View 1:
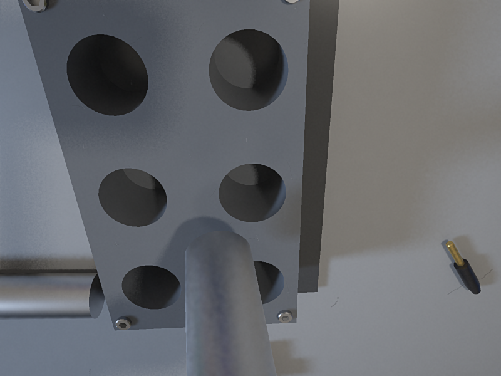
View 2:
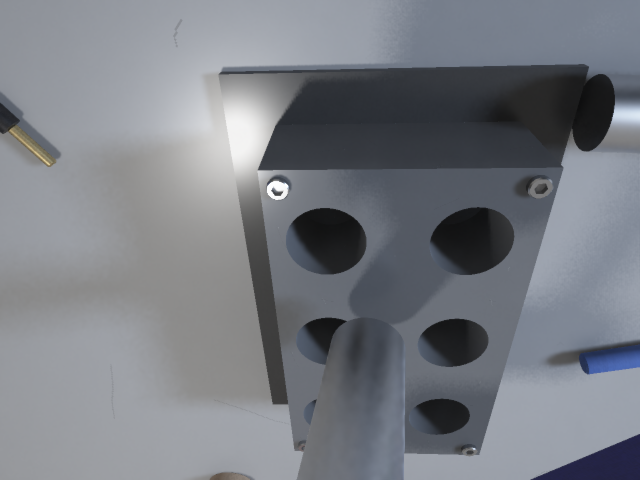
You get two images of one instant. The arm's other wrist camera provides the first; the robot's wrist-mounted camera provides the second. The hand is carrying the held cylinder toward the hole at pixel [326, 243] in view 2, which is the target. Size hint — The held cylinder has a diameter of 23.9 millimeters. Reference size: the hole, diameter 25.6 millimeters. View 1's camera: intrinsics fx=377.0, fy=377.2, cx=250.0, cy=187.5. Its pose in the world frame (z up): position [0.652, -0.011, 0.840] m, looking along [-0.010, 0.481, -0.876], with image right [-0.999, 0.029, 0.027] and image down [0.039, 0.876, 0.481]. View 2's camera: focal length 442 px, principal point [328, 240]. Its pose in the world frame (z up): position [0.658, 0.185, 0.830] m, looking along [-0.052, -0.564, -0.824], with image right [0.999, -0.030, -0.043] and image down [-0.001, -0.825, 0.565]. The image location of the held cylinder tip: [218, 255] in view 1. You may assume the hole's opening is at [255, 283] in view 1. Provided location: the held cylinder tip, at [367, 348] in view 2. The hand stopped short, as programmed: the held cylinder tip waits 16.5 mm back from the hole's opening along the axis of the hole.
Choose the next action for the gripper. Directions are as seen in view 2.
Tilt the held cylinder's rear end 7° right and 9° away from the camera, pivoting on its tip. Move the held cylinder 13.7 mm left and 29.7 mm toward the camera. Then push it straight in.

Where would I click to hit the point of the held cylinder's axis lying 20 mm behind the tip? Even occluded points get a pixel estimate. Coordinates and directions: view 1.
[223, 301]

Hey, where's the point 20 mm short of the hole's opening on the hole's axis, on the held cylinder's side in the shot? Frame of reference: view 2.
[322, 283]

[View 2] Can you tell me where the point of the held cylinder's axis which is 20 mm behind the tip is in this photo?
[361, 394]

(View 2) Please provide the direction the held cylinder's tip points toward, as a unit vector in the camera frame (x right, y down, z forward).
[0.16, -0.43, 0.89]

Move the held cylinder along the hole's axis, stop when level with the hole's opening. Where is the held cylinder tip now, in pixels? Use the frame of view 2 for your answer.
[366, 312]

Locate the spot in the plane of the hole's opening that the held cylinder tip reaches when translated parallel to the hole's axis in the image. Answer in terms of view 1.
[220, 228]

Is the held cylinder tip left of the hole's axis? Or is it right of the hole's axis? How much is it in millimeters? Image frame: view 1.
Left, 14.6 mm

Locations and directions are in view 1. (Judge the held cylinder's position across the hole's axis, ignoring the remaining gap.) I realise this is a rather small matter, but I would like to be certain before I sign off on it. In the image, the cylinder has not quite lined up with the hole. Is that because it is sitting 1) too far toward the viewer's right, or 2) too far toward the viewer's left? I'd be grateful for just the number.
2
